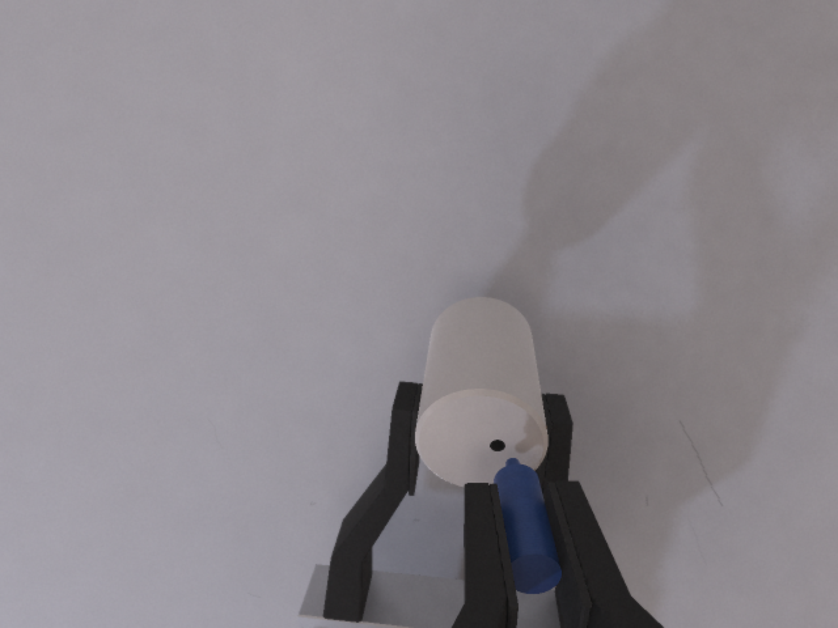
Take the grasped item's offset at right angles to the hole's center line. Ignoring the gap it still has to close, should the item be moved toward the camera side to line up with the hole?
Yes
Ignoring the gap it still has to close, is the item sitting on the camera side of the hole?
No
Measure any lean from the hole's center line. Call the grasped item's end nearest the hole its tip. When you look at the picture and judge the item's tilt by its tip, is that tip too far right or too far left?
The tip is too far left.
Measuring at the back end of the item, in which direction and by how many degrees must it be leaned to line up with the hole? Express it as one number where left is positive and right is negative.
+4°
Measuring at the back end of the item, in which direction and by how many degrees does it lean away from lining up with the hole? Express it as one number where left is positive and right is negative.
-4°
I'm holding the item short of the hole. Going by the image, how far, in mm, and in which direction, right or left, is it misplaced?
3.7 mm, right
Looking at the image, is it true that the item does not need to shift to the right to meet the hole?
Yes
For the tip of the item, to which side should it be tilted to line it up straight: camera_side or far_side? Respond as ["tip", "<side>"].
["tip", "camera_side"]
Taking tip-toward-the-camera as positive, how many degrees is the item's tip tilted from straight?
-5 degrees
